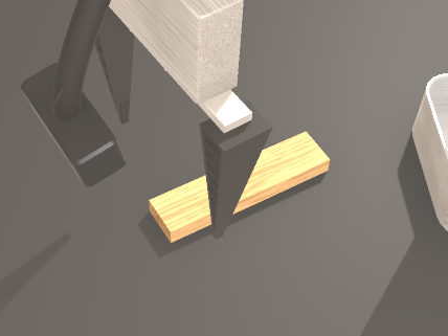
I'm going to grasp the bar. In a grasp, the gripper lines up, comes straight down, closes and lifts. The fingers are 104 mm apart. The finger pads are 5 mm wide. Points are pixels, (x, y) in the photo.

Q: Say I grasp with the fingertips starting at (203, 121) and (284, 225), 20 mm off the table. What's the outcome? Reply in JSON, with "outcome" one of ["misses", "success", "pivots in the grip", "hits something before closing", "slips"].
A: {"outcome": "misses"}
